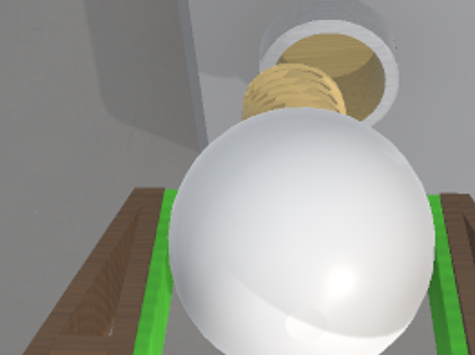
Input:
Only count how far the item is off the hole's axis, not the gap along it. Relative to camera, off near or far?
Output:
Far

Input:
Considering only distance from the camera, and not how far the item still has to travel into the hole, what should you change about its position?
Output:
Move it closer to the camera

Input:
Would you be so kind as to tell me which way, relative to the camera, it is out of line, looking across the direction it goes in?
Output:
Away from the camera

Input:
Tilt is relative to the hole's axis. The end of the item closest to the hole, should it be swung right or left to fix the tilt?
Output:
It should be swung right.

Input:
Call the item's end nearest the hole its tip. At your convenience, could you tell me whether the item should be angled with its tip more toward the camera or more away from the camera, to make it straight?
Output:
Toward

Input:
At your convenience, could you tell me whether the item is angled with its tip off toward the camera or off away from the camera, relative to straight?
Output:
Away

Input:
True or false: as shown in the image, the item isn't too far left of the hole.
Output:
False

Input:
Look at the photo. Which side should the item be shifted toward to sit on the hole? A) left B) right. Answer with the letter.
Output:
B
